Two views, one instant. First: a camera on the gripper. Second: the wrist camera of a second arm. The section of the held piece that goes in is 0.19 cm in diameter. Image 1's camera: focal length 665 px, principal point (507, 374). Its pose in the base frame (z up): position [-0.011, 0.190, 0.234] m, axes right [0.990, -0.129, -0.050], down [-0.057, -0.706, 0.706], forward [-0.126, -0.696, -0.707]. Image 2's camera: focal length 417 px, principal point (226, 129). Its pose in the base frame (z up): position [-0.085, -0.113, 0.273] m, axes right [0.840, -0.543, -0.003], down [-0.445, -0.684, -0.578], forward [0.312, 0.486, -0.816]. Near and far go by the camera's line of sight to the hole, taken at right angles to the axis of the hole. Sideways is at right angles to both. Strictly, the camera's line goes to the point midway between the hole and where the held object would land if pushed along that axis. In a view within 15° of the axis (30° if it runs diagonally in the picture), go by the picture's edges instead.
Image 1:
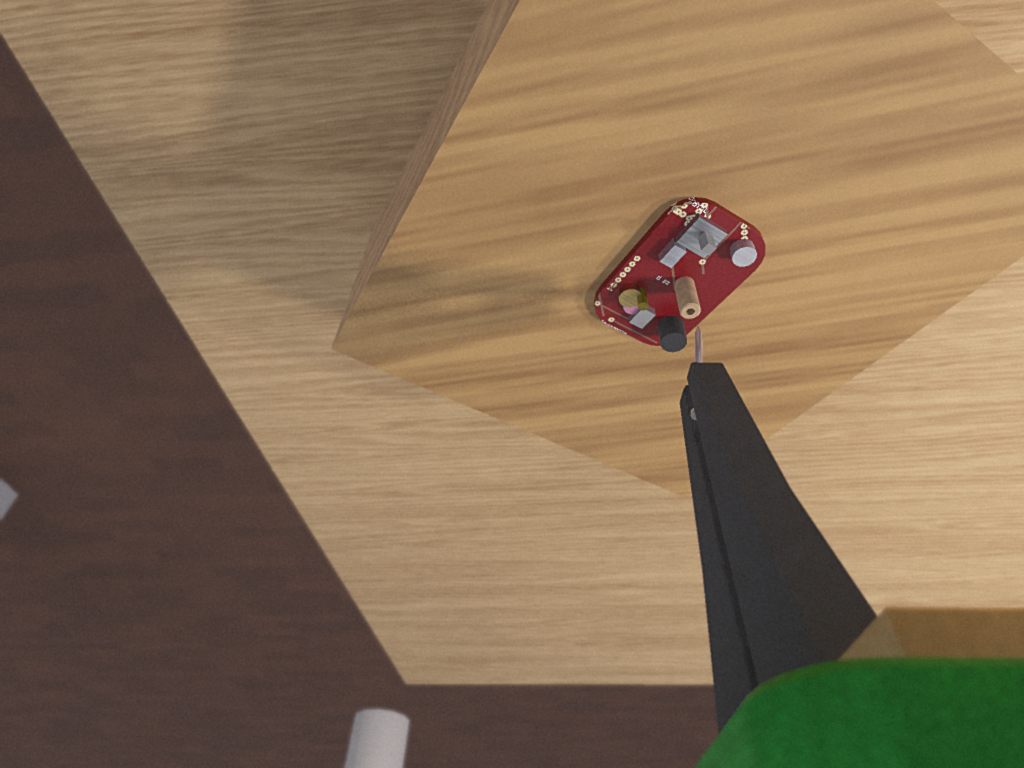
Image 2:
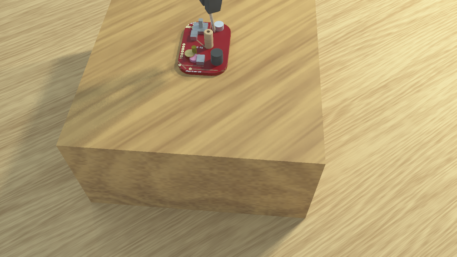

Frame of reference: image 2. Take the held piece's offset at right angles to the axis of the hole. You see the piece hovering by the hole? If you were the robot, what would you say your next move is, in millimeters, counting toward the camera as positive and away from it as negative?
-2.5 mm

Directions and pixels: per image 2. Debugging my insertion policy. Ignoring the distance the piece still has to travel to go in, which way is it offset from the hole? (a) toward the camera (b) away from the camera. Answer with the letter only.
a

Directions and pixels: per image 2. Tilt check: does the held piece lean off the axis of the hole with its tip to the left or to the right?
Right

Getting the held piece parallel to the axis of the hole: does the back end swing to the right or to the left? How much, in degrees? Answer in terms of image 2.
Right, 7°

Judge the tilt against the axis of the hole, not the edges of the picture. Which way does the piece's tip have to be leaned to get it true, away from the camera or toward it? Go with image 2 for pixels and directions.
Toward

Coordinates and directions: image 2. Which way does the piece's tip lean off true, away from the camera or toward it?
Away

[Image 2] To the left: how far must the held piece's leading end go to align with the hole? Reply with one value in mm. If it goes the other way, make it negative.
4.0
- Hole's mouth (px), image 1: (690, 311)
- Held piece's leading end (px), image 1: (698, 326)
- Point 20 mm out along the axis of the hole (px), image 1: (701, 361)
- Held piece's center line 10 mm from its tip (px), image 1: (698, 350)
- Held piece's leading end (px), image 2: (214, 32)
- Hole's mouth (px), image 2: (208, 31)
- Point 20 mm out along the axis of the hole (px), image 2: (207, 6)
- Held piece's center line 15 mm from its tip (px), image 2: (210, 14)
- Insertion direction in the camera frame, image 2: [0.00, 0.58, 0.82]
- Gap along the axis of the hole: 1.5 mm
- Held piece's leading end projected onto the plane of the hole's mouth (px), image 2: (214, 34)
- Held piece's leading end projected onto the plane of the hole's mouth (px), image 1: (697, 322)

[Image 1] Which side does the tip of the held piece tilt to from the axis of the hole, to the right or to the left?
Right

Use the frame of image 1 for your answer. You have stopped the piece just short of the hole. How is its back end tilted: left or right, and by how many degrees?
Left, 8°

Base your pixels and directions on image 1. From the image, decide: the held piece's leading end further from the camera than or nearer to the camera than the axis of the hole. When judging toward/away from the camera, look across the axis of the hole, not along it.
Further

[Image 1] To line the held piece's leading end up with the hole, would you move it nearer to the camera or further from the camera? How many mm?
Nearer, 4.6 mm

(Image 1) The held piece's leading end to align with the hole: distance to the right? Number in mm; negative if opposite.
-1.2
